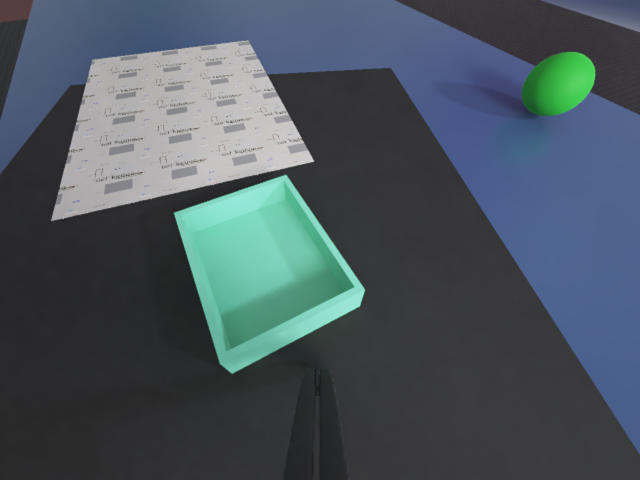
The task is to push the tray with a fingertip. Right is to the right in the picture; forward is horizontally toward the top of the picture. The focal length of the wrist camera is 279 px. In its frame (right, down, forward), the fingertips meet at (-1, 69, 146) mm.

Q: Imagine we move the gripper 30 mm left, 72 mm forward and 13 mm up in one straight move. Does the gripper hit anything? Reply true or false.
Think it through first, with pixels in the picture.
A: Path of the gripper's tip: (317, 372) to (271, 244)
Height above the table: 5 mm to 18 mm
After 19 mm, a finger hits the tray at (295, 333).
Answer: true

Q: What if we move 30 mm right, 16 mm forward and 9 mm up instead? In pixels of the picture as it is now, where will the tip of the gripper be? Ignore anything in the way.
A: (374, 336)

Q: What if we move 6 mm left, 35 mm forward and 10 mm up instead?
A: (308, 302)
